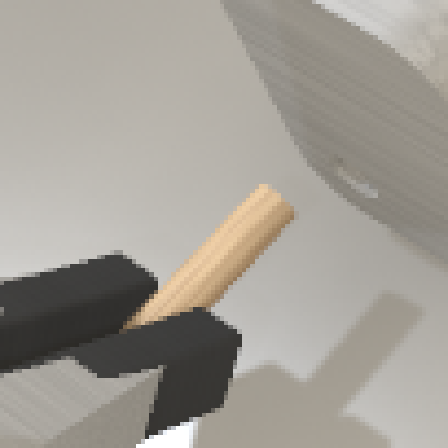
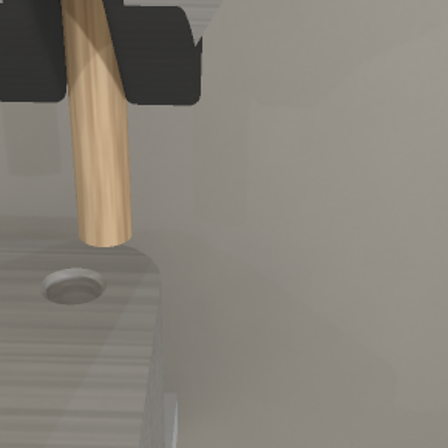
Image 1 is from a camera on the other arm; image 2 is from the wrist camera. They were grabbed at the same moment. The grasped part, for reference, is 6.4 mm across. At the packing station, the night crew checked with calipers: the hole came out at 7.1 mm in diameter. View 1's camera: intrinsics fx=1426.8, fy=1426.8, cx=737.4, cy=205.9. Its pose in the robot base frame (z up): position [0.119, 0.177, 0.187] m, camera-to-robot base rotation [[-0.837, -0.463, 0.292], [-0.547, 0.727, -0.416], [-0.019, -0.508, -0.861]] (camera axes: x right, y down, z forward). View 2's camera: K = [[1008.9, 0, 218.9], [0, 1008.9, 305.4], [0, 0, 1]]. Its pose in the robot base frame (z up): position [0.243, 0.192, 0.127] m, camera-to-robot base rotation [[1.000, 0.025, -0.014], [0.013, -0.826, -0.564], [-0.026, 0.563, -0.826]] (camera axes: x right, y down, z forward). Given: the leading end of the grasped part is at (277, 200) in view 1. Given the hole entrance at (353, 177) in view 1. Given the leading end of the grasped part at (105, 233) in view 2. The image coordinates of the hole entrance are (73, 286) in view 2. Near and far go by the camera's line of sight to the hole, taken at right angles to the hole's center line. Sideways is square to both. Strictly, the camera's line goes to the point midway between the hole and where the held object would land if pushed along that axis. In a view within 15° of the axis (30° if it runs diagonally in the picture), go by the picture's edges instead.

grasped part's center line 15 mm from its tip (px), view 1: (199, 284)
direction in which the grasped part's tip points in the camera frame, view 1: [0.55, -0.73, 0.42]
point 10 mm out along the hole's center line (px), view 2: (67, 217)
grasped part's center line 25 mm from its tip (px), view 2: (93, 29)
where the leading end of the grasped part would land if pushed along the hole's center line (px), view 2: (109, 296)
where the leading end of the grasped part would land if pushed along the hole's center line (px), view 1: (322, 152)

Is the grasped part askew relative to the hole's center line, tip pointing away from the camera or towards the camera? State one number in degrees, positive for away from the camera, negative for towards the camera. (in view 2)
0

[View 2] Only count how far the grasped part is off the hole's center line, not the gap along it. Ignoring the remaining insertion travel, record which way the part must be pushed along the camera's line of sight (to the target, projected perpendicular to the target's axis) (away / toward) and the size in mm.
Away, 3.0 mm

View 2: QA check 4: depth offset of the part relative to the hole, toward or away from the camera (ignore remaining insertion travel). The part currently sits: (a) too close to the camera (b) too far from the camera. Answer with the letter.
a

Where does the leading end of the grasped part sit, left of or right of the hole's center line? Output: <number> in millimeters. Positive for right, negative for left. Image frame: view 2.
4.4

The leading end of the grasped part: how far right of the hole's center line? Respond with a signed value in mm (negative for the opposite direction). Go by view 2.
4.4
